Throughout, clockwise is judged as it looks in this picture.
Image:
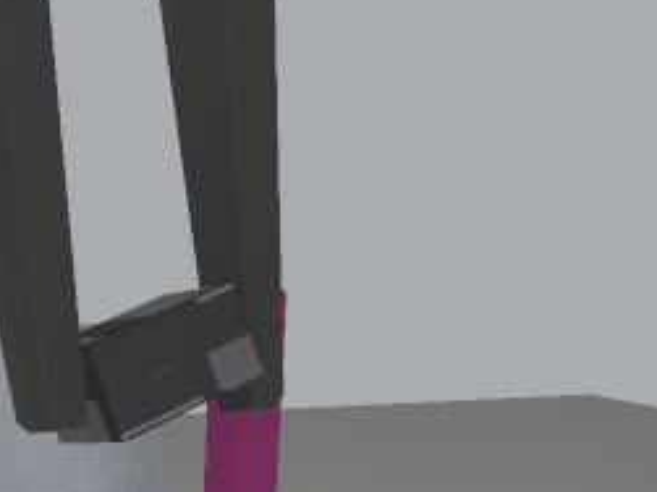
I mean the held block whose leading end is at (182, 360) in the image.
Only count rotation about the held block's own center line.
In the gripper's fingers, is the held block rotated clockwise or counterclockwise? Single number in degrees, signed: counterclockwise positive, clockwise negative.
17
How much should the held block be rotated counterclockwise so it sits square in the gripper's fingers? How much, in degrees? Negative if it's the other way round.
-17
